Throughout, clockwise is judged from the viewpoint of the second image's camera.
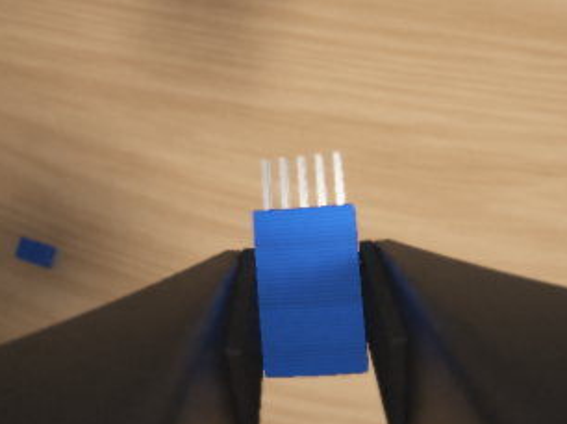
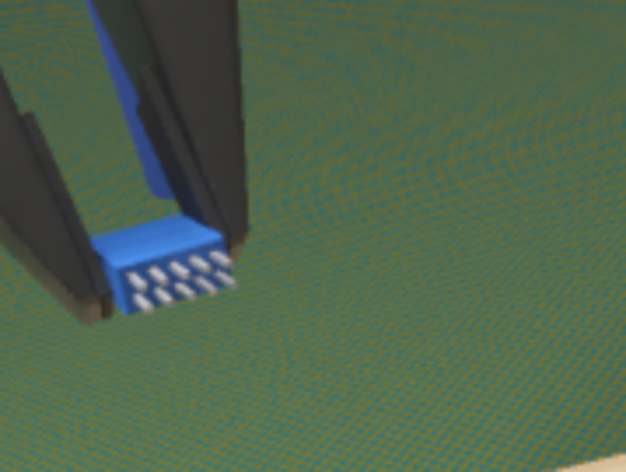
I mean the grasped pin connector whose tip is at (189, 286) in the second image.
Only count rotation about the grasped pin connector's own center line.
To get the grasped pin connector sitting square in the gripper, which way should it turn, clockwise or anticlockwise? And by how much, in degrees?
7 degrees anticlockwise
